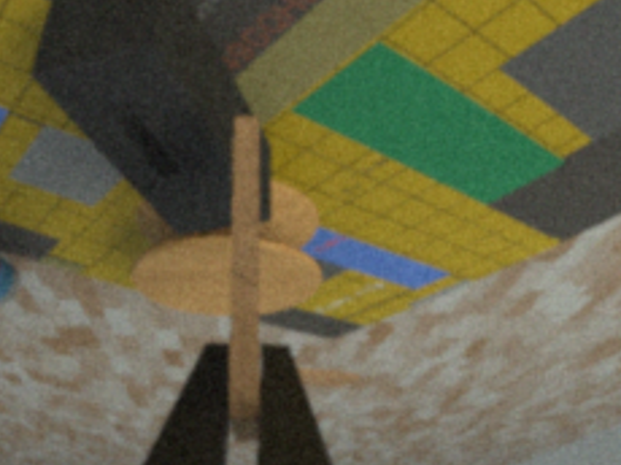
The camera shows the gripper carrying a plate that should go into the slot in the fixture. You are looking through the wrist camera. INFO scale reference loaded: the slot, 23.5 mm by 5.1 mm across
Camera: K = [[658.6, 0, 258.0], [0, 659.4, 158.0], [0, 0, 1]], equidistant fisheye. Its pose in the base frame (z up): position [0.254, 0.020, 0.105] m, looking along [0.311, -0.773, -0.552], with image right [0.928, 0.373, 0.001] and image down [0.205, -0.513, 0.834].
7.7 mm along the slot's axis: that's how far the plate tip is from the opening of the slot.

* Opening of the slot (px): (149, 148)
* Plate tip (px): (247, 151)
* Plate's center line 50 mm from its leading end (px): (245, 414)
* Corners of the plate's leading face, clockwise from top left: (234, 116), (258, 116), (259, 182), (238, 182)
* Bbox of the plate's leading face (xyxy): [234, 116, 259, 182]
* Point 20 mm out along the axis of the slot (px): (141, 232)
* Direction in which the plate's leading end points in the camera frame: [0.00, -0.83, 0.55]
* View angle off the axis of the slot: 56 degrees
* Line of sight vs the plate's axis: 56 degrees
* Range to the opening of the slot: 14.1 cm
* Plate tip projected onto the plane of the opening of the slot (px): (248, 119)

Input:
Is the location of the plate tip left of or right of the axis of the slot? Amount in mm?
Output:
Right, 19.9 mm

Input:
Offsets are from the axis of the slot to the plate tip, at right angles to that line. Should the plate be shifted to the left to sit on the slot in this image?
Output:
Yes

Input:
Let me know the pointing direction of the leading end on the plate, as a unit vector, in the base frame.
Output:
[0.00, 0.00, -1.00]

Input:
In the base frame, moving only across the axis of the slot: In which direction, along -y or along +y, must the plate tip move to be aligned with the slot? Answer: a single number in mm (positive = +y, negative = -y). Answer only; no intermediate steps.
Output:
-17.3

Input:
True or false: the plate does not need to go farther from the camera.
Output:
False

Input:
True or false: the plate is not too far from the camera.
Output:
True

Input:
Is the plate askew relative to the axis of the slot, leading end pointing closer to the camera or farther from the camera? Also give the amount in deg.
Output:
0 degrees

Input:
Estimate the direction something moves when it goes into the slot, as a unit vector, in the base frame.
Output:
[0.00, 0.00, -1.00]

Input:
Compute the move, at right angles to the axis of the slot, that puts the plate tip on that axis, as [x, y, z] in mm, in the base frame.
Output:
[-15.8, -17.3, 0.0]

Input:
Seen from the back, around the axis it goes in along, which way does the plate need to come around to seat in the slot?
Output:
Counterclockwise

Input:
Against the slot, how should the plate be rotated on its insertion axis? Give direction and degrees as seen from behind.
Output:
Anticlockwise 18°
